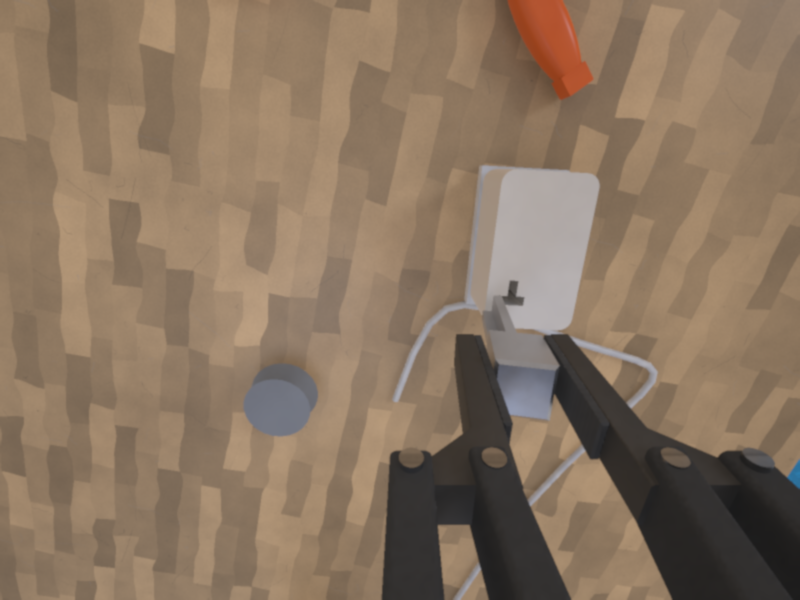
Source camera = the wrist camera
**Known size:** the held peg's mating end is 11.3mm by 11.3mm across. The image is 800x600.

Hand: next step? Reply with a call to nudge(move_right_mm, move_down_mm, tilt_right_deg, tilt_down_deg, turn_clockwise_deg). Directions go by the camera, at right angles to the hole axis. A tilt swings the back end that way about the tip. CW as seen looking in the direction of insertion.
nudge(8.2, -5.4, 9, 4, 0)
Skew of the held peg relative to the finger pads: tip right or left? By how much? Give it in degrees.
right, 8.4°
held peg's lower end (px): [496, 307]
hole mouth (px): [512, 293]
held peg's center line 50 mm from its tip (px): [509, 349]
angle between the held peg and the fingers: 13.8°
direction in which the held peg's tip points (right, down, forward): [0.15, -0.25, 0.96]
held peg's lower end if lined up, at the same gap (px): [515, 296]
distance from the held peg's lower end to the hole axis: 9.8 mm
